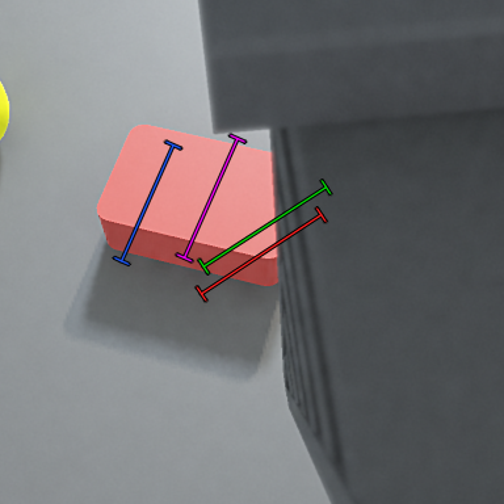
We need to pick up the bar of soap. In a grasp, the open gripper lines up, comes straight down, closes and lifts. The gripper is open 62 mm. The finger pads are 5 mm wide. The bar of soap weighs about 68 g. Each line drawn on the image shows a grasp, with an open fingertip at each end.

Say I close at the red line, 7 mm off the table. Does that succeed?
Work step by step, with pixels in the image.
Open fingertips: (201, 293) and (321, 214)
Way in: clear.
The fingers overlap it by 15 mm from their tips.
They meet a corner or a slope.
That's too steep for friction to hold.
Answer: No
